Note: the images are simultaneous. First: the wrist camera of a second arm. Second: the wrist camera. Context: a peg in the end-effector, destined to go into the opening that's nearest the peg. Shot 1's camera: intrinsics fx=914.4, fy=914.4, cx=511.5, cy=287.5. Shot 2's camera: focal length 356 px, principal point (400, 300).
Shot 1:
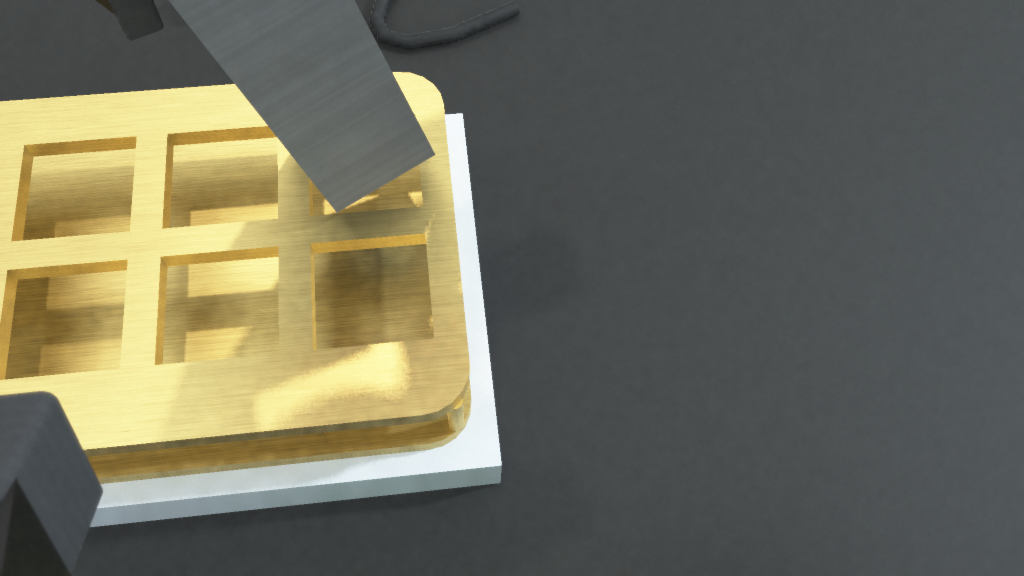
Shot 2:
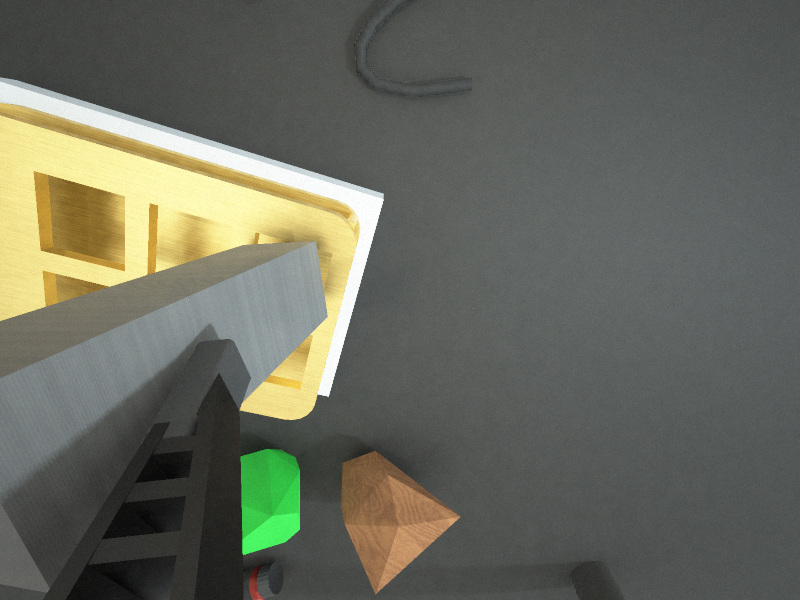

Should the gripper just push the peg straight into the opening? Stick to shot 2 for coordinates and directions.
Not yet. Tilt the peg's rear end 13° to the right and 4° toward the bottom of the picture, pivoting on its tip. Turn it 22° clockwise, as seen from its rear end. Shift the peg 1 mm to the left and 1 mm toward the bottom of the picture. Then guide it straight in.
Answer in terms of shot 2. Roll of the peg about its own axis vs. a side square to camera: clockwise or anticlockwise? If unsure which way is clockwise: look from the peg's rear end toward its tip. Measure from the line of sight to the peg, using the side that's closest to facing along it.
clockwise
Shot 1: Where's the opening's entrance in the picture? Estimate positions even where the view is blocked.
(364, 163)
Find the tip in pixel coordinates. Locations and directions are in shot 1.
(363, 144)
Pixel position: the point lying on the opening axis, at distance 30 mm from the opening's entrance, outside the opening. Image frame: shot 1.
(351, 107)
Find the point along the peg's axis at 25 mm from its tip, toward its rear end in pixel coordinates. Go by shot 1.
(333, 98)
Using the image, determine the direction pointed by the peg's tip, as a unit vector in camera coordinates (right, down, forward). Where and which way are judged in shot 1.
[0.20, 0.40, 0.89]
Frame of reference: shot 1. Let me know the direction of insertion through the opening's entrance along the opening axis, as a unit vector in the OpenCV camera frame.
[-0.03, 0.43, 0.90]
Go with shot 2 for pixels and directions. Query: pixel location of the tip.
(286, 281)
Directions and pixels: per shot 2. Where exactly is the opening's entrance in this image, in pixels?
(287, 278)
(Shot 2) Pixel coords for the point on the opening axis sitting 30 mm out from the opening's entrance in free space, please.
(269, 303)
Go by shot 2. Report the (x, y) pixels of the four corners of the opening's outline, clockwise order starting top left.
(255, 232), (332, 253), (317, 319), (245, 301)
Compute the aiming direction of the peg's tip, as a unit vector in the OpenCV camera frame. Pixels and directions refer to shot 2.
[0.18, -0.33, 0.93]
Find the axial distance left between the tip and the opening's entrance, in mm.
8
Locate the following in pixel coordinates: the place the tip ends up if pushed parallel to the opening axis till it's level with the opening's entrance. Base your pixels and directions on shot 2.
(290, 275)
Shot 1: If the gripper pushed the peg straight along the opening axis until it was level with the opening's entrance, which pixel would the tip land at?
(366, 158)
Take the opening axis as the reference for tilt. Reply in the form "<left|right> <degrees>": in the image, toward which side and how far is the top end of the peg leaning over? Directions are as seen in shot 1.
left 13
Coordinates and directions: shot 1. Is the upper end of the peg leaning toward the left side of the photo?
Yes
